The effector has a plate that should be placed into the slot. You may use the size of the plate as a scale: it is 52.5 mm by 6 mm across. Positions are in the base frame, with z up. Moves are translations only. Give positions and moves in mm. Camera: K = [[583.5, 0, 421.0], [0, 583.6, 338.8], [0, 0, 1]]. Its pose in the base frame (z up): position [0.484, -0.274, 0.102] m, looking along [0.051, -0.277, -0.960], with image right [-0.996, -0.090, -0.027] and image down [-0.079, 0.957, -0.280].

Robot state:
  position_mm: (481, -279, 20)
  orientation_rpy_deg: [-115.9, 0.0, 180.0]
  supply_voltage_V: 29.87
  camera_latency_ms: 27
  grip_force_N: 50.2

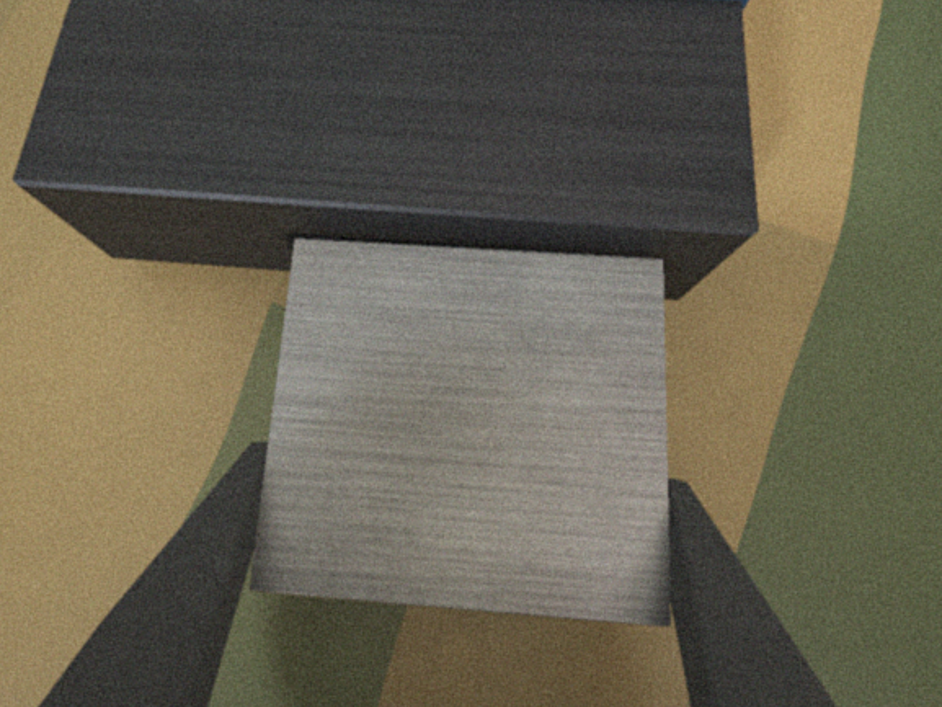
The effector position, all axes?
(481, -279, 20)
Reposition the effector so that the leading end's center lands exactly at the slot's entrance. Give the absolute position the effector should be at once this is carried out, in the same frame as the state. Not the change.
(483, -281, 15)
